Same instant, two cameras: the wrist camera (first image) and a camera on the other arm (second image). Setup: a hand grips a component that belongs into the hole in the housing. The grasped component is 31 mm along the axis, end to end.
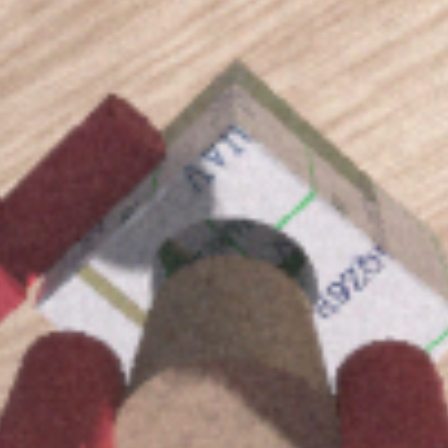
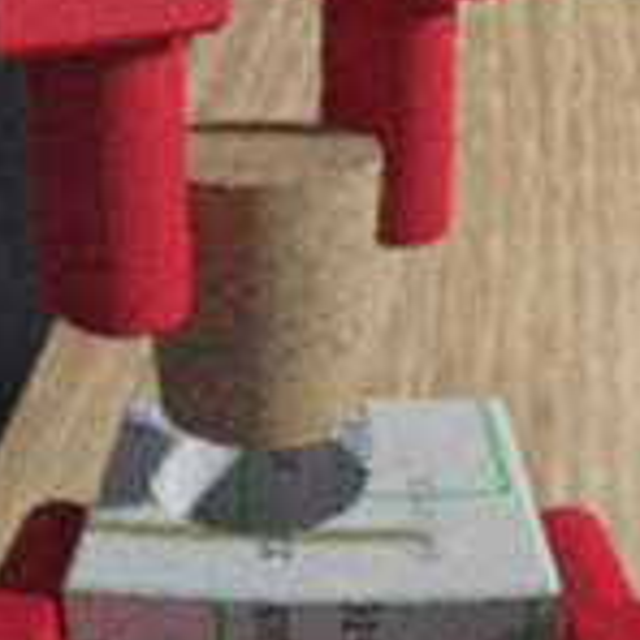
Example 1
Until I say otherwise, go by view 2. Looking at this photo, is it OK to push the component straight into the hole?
Yes. It's lined up and straight, so push it straight in.
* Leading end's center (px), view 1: [230, 326]
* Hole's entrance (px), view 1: [231, 292]
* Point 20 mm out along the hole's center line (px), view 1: [229, 359]
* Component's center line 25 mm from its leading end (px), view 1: [228, 422]
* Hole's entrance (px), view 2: [259, 474]
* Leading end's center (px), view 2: [259, 400]
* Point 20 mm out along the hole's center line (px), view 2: [258, 330]
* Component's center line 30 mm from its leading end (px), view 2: [258, 159]
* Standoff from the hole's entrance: 11 mm
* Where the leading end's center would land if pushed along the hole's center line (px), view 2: [259, 474]
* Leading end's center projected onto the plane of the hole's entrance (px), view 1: [231, 292]
